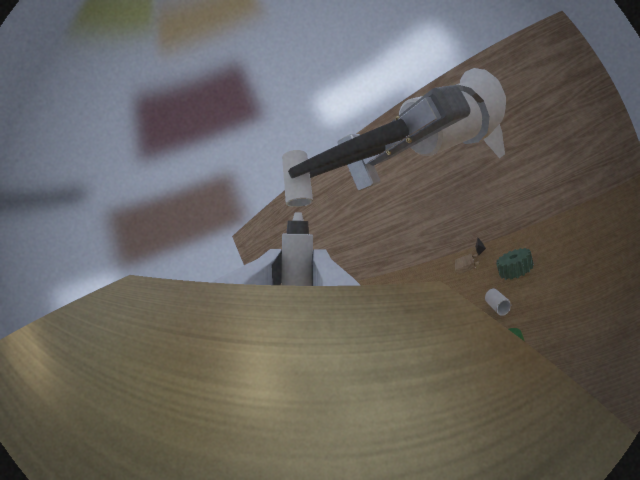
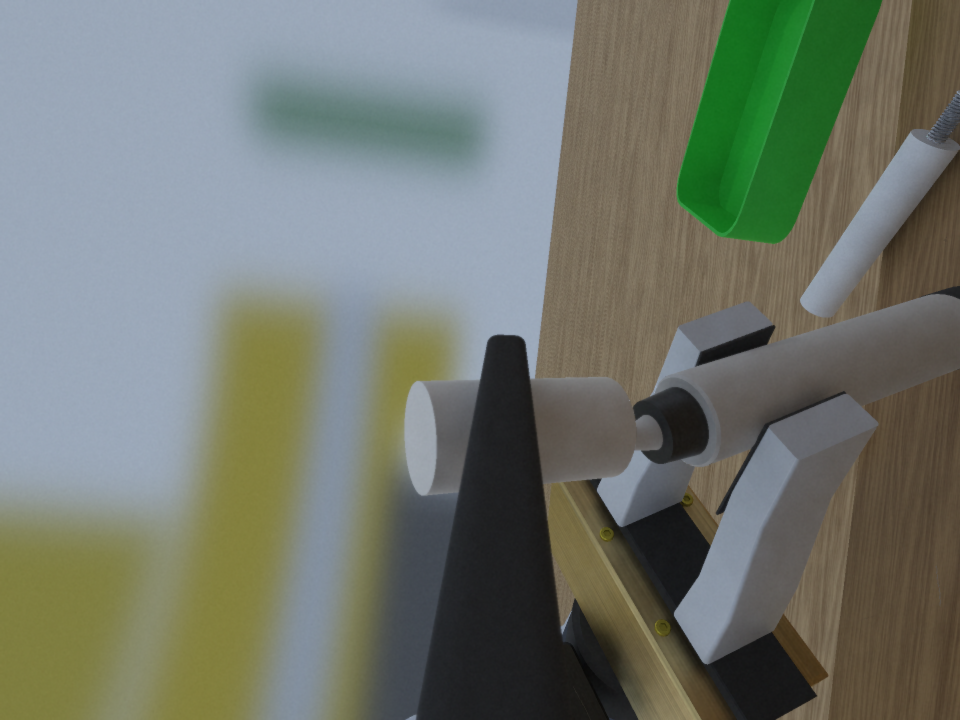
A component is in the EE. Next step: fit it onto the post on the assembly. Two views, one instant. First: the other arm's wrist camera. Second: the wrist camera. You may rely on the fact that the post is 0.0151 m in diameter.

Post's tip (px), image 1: (298, 212)
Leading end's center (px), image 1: (299, 202)
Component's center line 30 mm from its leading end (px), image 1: (295, 164)
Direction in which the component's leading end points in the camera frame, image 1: [0.12, 0.98, -0.18]
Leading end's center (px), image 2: (606, 426)
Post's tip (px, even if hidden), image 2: (628, 440)
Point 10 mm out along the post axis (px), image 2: (586, 454)
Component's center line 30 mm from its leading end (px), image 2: (457, 435)
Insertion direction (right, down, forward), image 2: [0.91, -0.24, 0.34]
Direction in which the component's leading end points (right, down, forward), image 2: [0.93, -0.01, 0.38]
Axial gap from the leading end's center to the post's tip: 8 mm
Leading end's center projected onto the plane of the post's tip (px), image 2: (639, 415)
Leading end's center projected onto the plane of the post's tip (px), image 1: (299, 213)

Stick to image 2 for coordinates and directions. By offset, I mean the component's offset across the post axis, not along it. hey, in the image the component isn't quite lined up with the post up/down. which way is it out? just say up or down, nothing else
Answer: up

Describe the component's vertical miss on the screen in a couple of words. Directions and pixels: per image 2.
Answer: Too far up

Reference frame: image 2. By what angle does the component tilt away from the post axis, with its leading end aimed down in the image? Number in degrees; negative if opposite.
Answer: 12

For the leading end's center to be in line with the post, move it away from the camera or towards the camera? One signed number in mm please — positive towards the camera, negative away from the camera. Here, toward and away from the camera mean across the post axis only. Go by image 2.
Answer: -7

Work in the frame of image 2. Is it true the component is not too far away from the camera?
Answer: Yes

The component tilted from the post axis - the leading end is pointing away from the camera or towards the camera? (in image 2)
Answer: Away

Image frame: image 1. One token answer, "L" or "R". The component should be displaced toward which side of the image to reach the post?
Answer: L

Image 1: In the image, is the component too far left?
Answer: No
